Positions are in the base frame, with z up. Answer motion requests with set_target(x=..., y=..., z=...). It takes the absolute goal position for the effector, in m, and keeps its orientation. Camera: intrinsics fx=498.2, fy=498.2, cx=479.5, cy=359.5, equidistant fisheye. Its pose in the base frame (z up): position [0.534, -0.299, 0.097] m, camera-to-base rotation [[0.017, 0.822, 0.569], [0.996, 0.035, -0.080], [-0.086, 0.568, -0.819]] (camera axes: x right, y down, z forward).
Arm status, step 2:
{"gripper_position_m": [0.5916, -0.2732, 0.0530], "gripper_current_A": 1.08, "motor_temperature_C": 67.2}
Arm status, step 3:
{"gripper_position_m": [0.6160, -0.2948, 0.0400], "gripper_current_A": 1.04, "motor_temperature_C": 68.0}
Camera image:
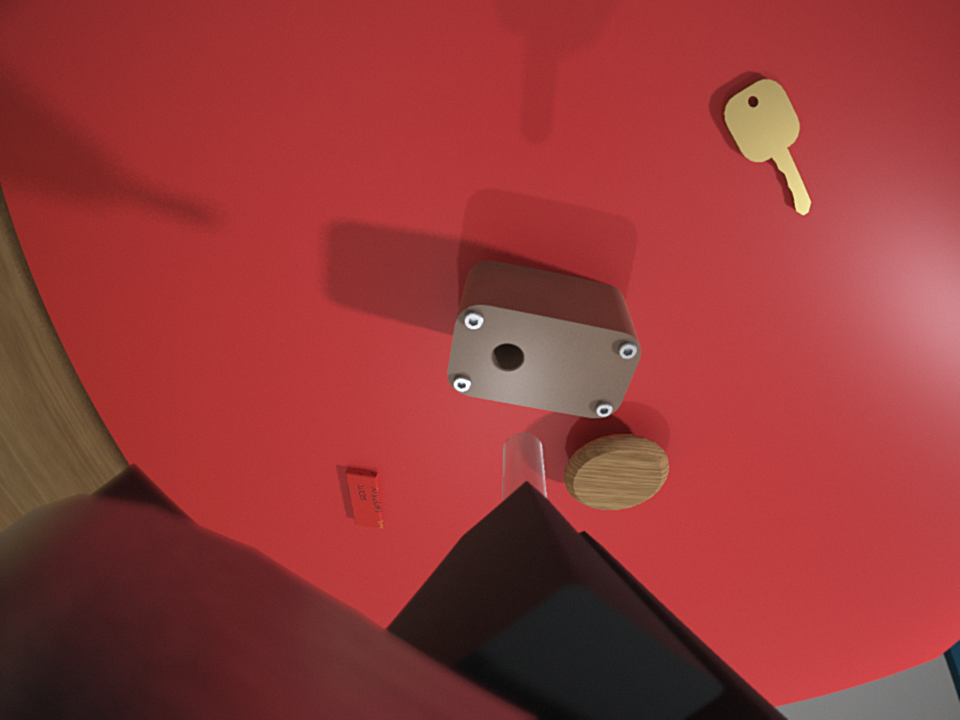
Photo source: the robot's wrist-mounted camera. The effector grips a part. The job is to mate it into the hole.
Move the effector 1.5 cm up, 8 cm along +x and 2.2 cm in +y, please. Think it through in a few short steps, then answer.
Now at [0.6160, -0.2948, 0.0400]
Move by [0.0800, 0.0220, 0.0150]
x: 0.6160 + 0.0800 = 0.6960
y: -0.2948 + 0.0220 = -0.2728
z: 0.0400 + 0.0150 = 0.0550
Final answer: set_target(x=0.6960, y=-0.2728, z=0.0550)
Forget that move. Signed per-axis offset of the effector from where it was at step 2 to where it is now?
[0.0244, -0.0216, -0.0130]
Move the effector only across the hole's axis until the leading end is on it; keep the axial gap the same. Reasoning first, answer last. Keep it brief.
Now at [0.6160, -0.2948, 0.0400]
Move by [0.0031, -0.0055, 0.0000]
x: 0.6160 + 0.0031 = 0.6191
y: -0.2948 - 0.0055 = -0.3003
z: 0.0400 + 0.0000 = 0.0400
Final answer: set_target(x=0.6191, y=-0.3003, z=0.0400)
